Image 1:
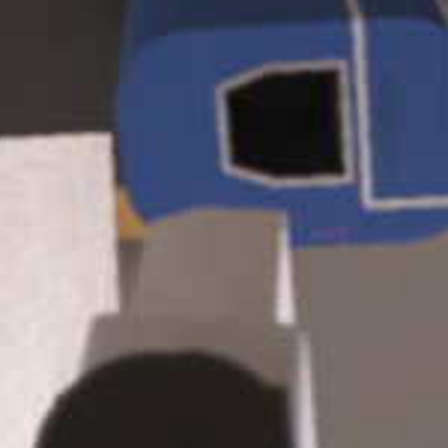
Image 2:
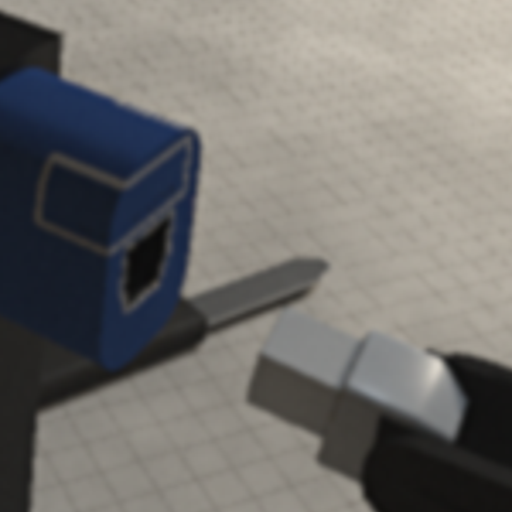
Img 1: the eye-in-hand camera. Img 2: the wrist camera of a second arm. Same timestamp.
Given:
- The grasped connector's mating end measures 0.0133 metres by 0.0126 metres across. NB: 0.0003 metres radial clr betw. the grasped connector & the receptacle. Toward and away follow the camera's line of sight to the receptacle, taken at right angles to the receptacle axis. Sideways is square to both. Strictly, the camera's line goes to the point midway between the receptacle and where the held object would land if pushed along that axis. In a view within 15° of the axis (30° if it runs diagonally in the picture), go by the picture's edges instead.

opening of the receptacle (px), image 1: (284, 125)
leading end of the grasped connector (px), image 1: (220, 261)
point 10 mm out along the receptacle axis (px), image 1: (292, 175)
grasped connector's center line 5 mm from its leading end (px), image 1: (215, 304)
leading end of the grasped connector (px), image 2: (263, 356)
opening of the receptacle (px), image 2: (146, 263)
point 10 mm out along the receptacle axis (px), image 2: (197, 285)
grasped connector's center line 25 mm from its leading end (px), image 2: (407, 424)
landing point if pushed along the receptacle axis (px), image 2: (141, 300)
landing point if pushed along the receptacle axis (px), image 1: (216, 128)
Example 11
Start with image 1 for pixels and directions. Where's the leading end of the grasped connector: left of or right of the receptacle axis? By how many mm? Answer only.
left, 7.7 mm
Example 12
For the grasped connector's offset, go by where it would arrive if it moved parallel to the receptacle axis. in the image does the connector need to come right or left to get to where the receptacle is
right
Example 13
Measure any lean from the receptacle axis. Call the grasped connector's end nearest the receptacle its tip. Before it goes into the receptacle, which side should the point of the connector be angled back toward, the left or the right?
It should be angled back toward the left.
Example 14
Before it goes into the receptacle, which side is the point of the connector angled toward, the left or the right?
It's angled toward the right.
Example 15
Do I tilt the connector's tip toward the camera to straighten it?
No.
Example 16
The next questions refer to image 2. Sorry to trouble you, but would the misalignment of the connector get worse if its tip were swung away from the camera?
No
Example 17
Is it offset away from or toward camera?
Away
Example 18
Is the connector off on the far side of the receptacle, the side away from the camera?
Yes
